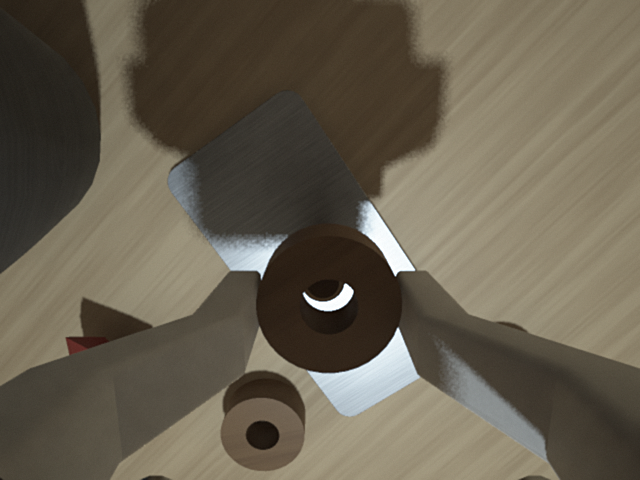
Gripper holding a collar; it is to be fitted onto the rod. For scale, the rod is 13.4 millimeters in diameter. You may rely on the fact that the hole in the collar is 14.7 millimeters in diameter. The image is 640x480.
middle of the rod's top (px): (322,283)
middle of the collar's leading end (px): (328,286)
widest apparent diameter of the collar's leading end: 128 px
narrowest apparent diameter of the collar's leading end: 121 px
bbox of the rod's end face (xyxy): [306, 267, 339, 298]
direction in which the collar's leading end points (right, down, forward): [0.00, -0.23, 0.97]
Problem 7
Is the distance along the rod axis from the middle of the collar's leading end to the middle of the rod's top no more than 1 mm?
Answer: no
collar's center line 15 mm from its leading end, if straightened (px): (329,306)
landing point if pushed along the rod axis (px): (327,279)
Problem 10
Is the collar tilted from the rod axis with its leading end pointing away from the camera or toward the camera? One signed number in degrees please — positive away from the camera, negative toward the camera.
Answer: 0
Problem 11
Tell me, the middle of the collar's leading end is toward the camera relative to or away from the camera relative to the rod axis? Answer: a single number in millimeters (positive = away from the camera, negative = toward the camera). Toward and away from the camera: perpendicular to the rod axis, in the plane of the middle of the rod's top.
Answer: -1.1
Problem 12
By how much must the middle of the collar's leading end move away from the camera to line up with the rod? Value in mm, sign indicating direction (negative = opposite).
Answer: 1.1
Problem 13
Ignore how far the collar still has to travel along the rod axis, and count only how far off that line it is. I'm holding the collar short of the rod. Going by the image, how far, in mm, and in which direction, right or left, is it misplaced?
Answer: 1.5 mm, right
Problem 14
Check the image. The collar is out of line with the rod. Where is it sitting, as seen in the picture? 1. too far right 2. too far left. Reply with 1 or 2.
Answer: 1
